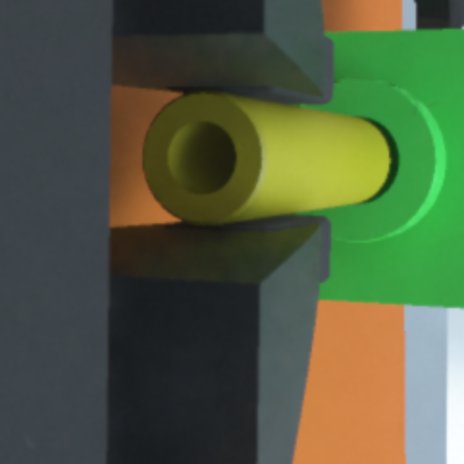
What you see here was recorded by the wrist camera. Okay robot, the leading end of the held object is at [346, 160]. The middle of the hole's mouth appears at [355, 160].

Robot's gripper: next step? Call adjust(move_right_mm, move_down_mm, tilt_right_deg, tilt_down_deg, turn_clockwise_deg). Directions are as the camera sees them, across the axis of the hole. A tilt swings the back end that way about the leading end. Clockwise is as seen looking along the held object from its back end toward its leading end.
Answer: adjust(0.1, 0.0, 0, 0, 0)

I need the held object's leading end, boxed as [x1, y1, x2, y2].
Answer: [305, 117, 389, 203]

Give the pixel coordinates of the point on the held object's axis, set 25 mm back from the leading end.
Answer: [302, 159]

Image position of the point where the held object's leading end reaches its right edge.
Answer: [389, 160]

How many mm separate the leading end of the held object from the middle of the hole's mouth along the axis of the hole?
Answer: Can't tell exactly from nearly end-on: roughly 0 to 10 mm. A side view would help.

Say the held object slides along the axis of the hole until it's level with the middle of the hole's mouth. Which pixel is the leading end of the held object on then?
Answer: [355, 160]

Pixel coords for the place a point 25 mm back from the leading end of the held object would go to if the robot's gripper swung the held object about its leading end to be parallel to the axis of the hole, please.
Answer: [302, 159]

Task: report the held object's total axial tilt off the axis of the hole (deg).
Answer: 0
